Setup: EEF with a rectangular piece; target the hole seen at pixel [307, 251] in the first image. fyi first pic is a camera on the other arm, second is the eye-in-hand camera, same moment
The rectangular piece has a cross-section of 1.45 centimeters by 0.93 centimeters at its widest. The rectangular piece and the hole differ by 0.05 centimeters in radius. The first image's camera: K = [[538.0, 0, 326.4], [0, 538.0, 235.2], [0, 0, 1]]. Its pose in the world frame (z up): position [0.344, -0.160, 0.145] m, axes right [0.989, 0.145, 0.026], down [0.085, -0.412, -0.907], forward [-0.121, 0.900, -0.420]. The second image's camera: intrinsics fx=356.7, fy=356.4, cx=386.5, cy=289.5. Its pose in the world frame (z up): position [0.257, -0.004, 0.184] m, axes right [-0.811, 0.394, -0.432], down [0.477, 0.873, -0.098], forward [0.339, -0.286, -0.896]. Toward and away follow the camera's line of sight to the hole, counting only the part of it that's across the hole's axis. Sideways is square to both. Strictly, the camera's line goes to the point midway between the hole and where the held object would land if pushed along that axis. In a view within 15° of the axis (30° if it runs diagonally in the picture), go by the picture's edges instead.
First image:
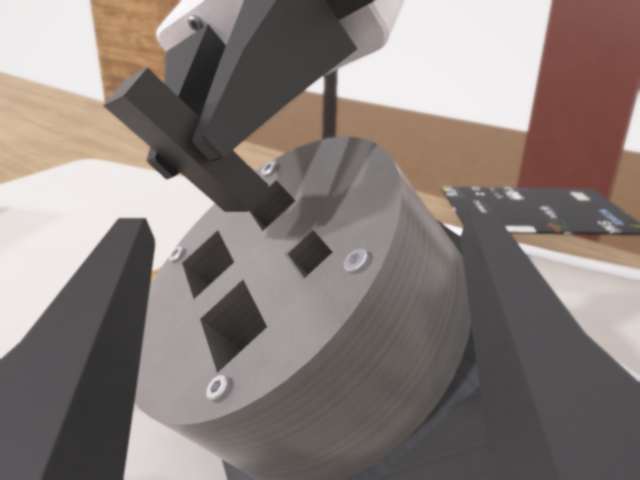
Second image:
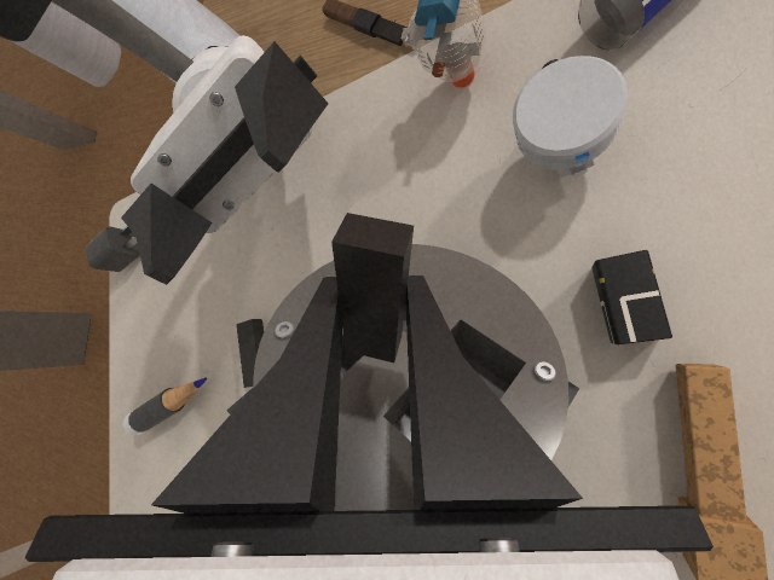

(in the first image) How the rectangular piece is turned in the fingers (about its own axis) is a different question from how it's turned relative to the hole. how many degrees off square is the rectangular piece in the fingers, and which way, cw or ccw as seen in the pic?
15° cw
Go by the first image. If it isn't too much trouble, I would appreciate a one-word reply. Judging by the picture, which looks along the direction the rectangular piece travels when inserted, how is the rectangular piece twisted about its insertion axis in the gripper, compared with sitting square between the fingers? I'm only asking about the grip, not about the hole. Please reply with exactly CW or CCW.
CW
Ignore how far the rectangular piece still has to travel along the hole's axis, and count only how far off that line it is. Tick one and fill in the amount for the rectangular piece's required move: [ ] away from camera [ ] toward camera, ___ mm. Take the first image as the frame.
Toward camera, 15 mm
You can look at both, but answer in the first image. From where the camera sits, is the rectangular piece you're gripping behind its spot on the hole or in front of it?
Behind
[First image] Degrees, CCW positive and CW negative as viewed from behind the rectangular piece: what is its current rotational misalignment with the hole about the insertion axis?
27°
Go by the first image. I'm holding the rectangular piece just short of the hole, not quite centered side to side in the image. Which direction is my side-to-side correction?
Rightward.
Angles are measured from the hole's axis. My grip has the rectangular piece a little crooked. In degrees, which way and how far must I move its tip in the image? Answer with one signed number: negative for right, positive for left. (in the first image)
2°
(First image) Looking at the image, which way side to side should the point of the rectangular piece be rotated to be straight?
Left
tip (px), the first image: (246, 198)
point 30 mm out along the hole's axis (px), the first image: (236, 178)
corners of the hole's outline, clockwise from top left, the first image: (285, 252), (312, 228), (332, 251), (303, 277)
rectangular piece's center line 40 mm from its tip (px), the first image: (133, 95)
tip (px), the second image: (374, 343)
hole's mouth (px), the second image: (339, 348)
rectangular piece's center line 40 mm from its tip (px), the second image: (373, 243)
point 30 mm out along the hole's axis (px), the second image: (326, 296)
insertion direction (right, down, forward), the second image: [0.01, 0.61, 0.79]
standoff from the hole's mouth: 18 mm
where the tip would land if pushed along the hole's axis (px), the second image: (376, 369)
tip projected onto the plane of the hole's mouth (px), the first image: (284, 237)
